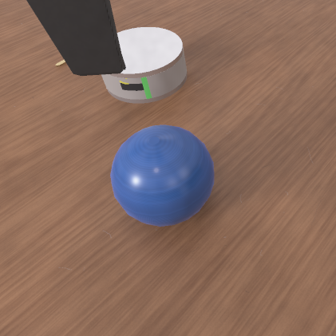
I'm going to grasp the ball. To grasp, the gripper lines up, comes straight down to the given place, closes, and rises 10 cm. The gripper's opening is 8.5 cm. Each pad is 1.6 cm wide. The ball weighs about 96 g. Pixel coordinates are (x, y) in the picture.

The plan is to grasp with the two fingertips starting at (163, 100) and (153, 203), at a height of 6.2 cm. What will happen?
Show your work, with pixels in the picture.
Way in: clear.
The fingers overlap it by 0.6 cm from their tips.
They meet a corner or a slope.
That's too steep for friction to hold.
Answer: It slips out of the fingers as they lift.
